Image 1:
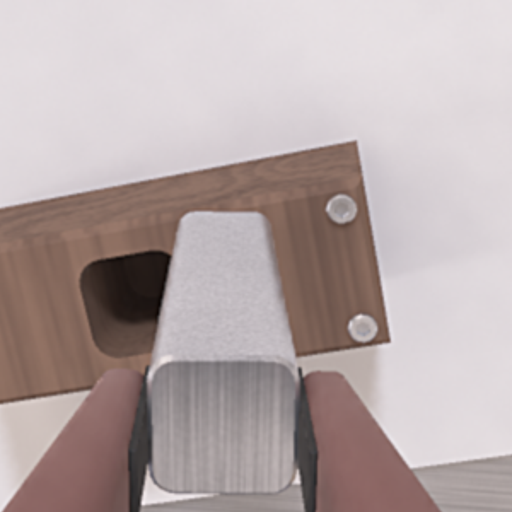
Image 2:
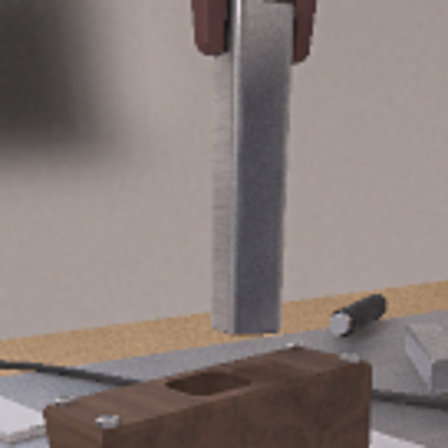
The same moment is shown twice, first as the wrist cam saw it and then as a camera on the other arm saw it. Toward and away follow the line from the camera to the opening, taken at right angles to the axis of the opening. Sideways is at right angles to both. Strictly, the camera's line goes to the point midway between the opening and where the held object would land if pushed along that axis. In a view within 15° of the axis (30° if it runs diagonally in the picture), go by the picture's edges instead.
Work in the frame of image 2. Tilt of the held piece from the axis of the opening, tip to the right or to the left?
left
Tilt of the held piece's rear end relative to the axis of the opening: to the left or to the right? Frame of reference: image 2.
right
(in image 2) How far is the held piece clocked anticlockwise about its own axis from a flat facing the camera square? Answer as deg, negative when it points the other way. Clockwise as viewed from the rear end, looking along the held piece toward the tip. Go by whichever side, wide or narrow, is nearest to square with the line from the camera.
26
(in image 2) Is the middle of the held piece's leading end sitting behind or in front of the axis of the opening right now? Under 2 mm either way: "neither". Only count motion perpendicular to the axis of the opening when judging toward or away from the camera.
behind
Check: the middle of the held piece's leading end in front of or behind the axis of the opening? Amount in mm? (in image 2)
behind, 21.8 mm
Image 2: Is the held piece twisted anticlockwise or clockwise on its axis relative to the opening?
clockwise
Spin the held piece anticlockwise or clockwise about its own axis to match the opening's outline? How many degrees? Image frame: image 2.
anticlockwise, 12 degrees
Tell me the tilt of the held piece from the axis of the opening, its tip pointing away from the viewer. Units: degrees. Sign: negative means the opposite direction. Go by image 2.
-3
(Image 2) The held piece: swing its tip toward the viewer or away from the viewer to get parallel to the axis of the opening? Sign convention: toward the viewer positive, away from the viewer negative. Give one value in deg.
-3
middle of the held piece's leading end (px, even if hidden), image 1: x=224, y=256
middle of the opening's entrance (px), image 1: x=136, y=304
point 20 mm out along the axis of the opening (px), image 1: x=119, y=334
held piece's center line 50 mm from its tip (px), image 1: x=223, y=332
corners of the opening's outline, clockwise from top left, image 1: x=73, y=263, x=176, y=245, x=198, y=345, x=98, y=361
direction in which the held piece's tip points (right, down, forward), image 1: [0.02, -0.27, 0.96]
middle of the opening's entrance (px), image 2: x=208, y=383
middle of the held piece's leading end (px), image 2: x=245, y=330
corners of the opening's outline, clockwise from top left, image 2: x=157, y=383, x=217, y=369, x=261, y=382, x=199, y=398
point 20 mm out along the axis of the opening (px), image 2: x=203, y=317
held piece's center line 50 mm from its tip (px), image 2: x=249, y=161
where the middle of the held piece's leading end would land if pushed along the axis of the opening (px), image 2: x=247, y=363
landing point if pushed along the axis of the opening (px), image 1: x=229, y=243
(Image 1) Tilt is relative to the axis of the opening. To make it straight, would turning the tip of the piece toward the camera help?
Yes
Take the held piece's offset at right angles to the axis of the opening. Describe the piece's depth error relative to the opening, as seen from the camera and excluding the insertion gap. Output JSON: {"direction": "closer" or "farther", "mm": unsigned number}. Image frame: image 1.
{"direction": "closer", "mm": 22.0}
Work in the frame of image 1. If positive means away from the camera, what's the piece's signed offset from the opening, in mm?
-22.0 mm
